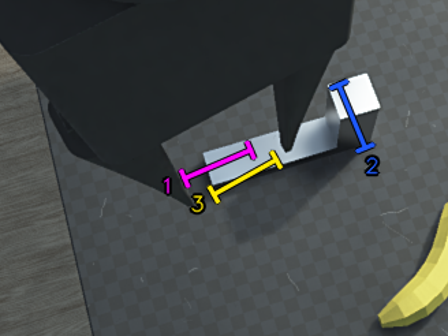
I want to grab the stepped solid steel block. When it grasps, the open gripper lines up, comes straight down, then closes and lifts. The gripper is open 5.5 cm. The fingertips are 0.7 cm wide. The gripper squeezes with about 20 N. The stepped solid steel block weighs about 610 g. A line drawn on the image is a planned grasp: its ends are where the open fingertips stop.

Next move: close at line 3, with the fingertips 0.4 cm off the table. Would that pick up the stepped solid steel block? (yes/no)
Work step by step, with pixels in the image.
Open fingertips: (213, 194) and (276, 159)
Way in: a finger hits the stepped solid steel block at (280, 157).
Answer: no
